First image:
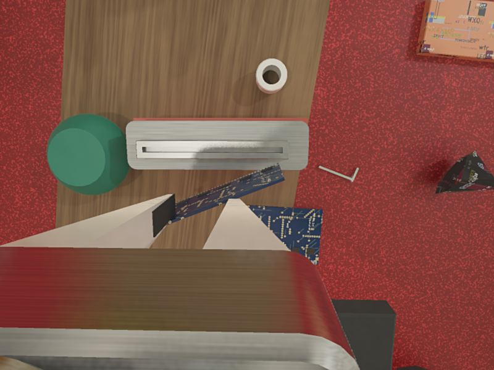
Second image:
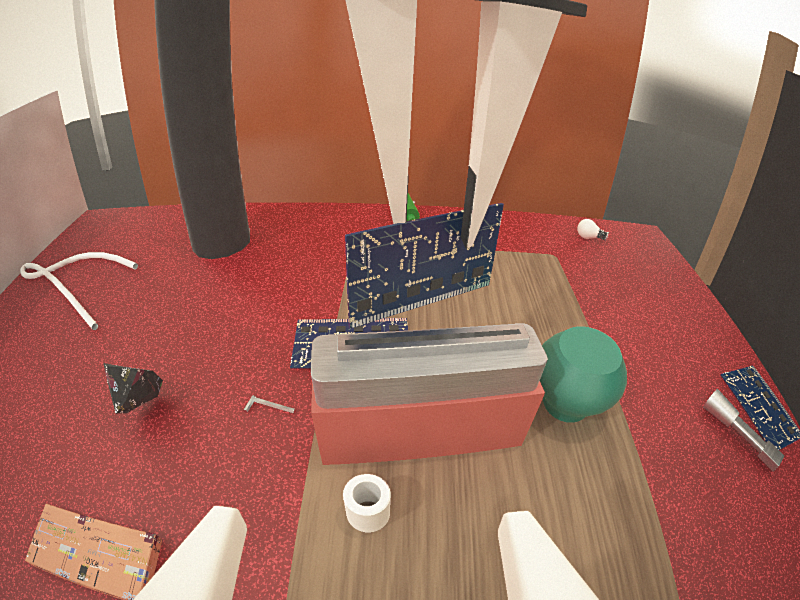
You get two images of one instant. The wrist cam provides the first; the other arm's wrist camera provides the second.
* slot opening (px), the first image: (212, 149)
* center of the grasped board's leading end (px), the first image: (215, 188)
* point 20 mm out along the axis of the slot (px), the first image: (207, 152)
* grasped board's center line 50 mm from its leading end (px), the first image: (202, 208)
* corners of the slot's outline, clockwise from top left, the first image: (142, 146), (282, 147), (282, 153), (142, 152)
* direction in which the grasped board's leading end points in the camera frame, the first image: [0.04, -0.20, 0.98]
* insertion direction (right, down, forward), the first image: [0.03, -0.18, 0.98]
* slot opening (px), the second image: (436, 337)
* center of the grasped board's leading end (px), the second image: (424, 304)
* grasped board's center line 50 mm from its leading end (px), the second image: (432, 222)
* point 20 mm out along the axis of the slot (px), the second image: (439, 306)
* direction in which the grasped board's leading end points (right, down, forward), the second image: [-0.04, 0.80, 0.60]
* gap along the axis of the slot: 0.9 mm
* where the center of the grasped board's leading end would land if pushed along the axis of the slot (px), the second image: (424, 305)
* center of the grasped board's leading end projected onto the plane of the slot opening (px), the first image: (215, 188)

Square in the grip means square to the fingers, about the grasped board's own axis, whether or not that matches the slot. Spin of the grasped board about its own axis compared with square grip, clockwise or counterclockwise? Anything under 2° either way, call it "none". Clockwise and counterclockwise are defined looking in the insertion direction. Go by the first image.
counterclockwise

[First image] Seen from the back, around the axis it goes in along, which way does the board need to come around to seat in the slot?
Clockwise

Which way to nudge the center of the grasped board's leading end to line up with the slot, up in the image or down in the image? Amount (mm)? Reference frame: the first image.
up, 25.2 mm

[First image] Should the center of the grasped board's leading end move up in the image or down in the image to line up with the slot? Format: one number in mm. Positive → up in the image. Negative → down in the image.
25.2

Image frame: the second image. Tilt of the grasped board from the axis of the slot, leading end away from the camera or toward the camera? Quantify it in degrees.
toward, 1°
